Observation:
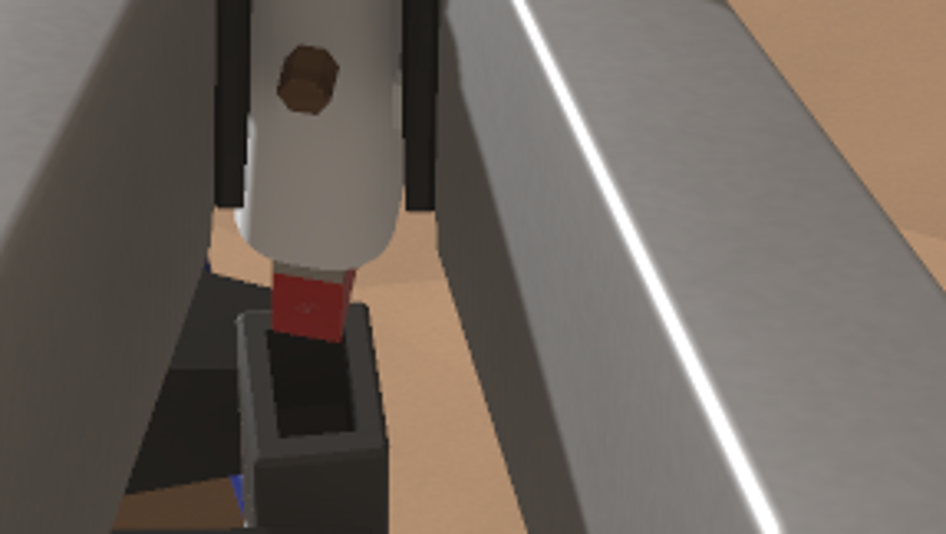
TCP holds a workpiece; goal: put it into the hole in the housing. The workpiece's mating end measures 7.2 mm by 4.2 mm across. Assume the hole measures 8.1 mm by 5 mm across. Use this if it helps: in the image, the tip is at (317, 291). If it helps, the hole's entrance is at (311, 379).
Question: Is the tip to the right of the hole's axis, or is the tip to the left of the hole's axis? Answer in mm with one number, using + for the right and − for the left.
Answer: +0.4
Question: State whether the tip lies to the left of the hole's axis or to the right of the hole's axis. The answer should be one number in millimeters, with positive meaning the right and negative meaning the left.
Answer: +0.4
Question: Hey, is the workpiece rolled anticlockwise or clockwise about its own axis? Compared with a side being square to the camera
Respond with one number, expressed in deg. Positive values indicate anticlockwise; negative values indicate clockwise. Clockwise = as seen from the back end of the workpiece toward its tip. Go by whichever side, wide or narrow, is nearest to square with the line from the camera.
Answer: -9
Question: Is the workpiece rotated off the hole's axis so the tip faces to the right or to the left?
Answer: left
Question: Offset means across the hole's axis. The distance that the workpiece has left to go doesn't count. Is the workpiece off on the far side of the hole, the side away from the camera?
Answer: No
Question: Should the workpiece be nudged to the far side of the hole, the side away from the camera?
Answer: Yes
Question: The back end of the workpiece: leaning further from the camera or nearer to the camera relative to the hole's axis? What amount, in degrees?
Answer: 2° further
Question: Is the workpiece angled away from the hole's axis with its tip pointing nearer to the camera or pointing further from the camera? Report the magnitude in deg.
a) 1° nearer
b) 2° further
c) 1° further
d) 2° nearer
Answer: d
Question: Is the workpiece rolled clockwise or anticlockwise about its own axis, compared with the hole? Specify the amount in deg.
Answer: 17° clockwise
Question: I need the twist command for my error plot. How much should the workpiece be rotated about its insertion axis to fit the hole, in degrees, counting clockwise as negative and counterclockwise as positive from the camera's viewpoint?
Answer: 17°
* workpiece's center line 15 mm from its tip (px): (322, 131)
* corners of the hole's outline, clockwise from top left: (265, 329), (343, 322), (359, 430), (278, 438)
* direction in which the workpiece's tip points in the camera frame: [0.00, 0.75, 0.66]
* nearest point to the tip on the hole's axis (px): (310, 272)
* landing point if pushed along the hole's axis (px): (318, 397)
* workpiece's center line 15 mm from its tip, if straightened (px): (315, 137)
